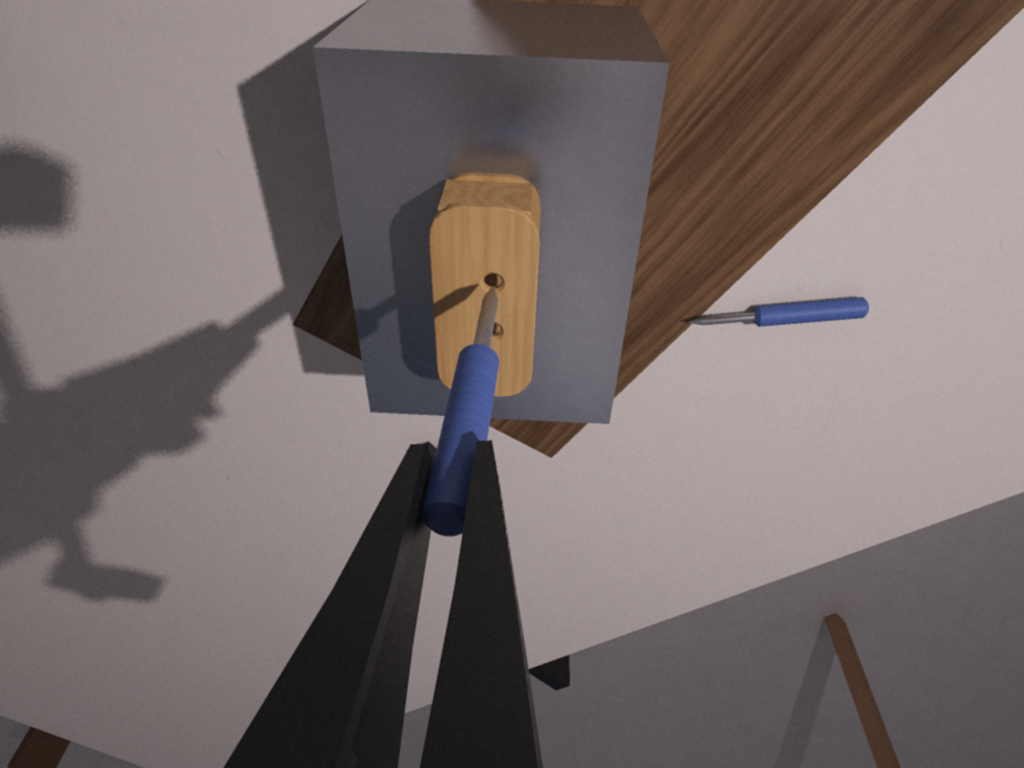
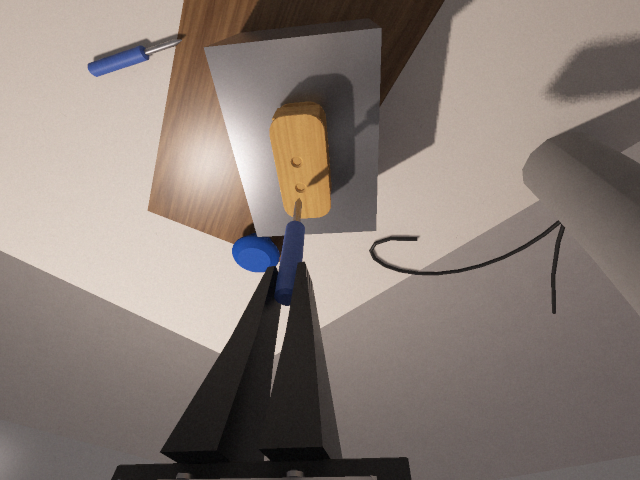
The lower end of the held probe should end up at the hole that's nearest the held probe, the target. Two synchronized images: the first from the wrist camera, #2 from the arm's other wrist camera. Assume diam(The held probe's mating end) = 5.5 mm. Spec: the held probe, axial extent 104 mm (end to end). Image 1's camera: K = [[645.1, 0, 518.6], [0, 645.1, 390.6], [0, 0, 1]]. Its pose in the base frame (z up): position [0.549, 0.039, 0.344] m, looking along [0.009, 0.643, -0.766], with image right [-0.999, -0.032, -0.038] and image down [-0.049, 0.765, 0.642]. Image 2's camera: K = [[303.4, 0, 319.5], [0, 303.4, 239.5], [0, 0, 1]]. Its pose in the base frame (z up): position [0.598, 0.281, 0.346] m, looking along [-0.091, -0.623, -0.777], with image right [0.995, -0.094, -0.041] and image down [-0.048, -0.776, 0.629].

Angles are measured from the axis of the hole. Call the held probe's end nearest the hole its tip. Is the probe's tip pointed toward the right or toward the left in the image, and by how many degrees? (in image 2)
Toward the left, 2°

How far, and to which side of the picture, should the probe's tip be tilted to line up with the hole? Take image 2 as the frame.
2° to the right

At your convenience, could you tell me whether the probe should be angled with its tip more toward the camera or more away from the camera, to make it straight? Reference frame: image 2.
Toward

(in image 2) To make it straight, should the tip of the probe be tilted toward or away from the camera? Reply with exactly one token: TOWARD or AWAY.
TOWARD

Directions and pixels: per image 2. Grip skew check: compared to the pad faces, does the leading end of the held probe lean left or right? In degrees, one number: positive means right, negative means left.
-2

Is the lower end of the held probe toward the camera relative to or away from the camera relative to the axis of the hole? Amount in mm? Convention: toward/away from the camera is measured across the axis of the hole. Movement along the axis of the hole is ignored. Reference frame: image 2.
4 mm away

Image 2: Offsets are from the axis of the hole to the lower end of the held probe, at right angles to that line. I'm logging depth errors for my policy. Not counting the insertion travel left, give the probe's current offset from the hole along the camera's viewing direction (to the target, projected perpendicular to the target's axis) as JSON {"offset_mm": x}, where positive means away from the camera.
{"offset_mm": 4}
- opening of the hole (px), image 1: (492, 283)
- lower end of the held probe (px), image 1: (493, 287)
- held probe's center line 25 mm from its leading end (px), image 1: (485, 328)
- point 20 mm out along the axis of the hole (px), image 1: (488, 312)
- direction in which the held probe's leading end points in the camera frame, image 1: [0.08, -0.66, 0.74]
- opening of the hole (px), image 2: (300, 187)
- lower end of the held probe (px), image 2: (299, 198)
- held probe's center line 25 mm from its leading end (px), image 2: (297, 215)
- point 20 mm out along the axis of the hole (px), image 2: (298, 201)
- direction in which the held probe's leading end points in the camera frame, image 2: [0.01, -0.60, 0.80]
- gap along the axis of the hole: 9 mm
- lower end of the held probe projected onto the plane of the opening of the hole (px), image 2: (300, 192)
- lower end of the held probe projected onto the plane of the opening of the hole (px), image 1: (494, 274)

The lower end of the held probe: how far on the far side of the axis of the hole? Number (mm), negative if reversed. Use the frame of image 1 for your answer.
-4

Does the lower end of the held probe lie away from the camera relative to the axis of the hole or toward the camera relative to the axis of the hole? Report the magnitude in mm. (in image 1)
4 mm toward
